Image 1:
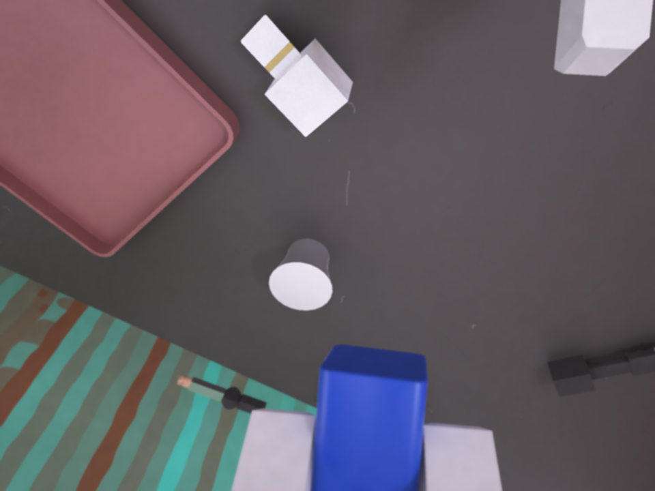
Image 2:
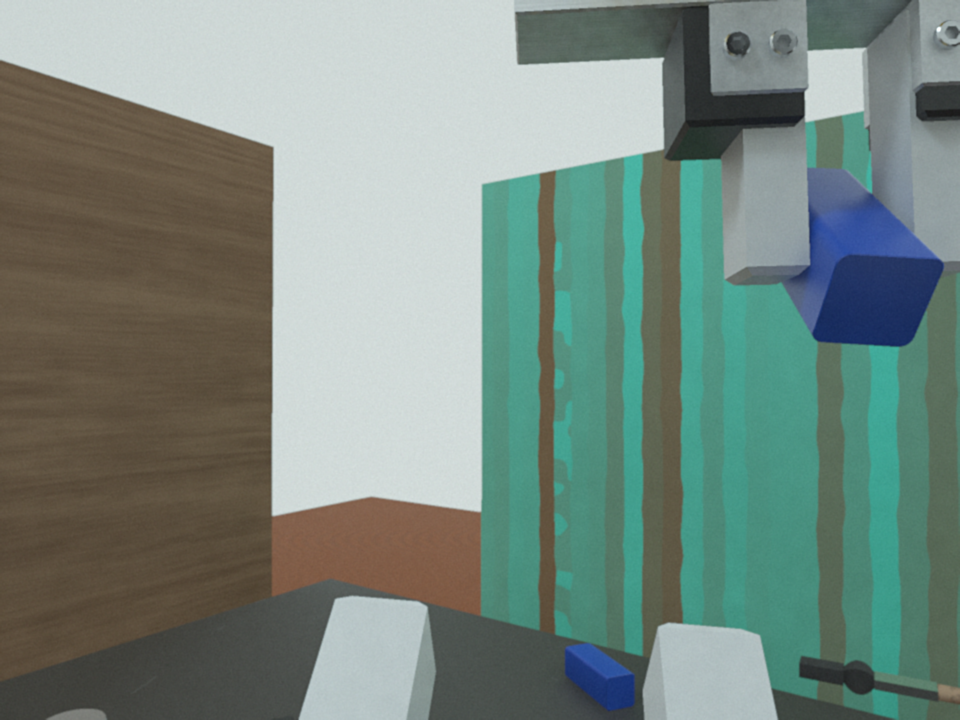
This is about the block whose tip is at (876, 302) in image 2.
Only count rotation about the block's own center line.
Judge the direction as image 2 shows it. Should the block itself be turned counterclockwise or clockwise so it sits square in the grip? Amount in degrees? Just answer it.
counterclockwise, 4 deg
